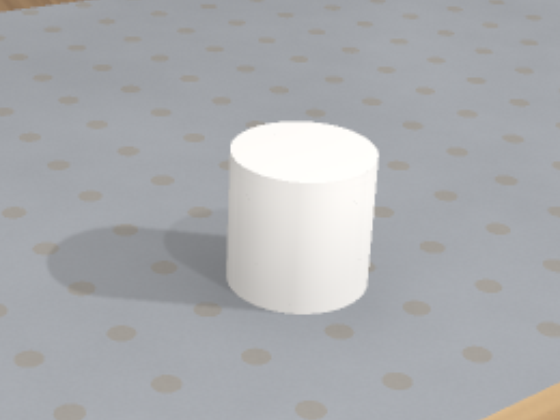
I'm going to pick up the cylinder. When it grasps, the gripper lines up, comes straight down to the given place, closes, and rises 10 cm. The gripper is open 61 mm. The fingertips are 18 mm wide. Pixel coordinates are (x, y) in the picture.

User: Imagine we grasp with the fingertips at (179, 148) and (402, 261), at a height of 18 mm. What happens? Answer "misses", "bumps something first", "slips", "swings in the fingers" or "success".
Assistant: success
